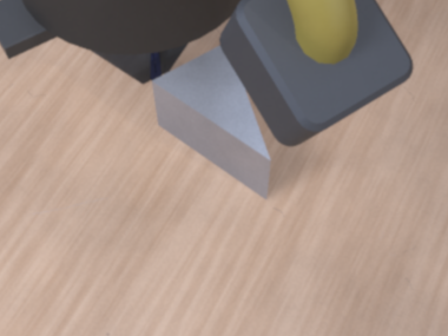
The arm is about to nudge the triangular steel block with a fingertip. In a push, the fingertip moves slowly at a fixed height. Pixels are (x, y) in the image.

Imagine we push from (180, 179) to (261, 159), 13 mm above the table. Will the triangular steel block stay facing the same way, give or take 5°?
No
